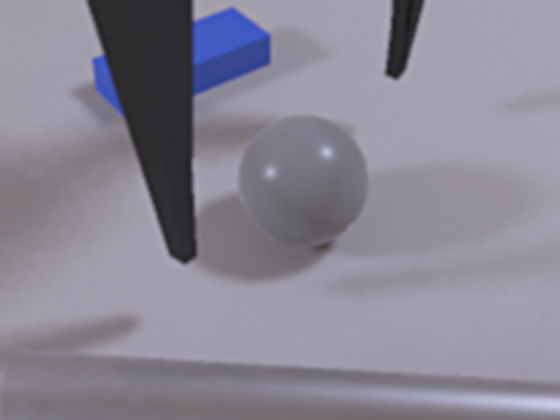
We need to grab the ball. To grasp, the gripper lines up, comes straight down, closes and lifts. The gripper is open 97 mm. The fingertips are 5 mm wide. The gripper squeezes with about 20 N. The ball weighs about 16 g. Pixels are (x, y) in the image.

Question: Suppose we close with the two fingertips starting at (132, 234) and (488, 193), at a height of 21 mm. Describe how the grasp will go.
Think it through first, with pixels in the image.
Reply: Way in: clear.
The fingers overlap it by 9 mm from their tips.
They only catch its edge, so the first finger pushes it aside.
Answer: A finger catches its edge, and pushes it aside.
